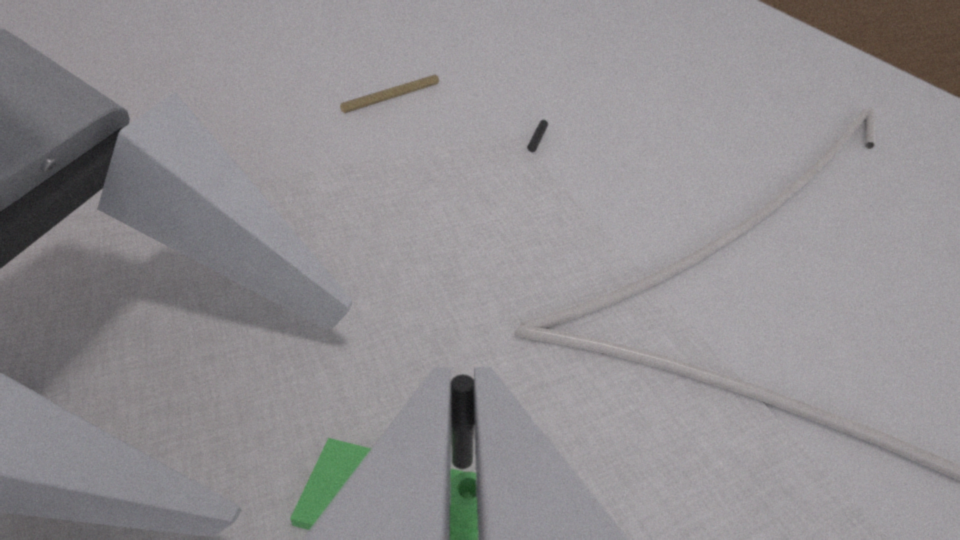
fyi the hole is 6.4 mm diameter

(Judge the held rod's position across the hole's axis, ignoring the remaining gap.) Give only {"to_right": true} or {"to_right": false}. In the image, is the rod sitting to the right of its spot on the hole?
{"to_right": false}
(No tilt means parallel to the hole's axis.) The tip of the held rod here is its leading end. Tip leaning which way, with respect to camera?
Toward the camera.
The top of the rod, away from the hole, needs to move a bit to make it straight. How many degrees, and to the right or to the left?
3° to the right
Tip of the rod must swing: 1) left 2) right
1
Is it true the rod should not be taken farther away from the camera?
Yes
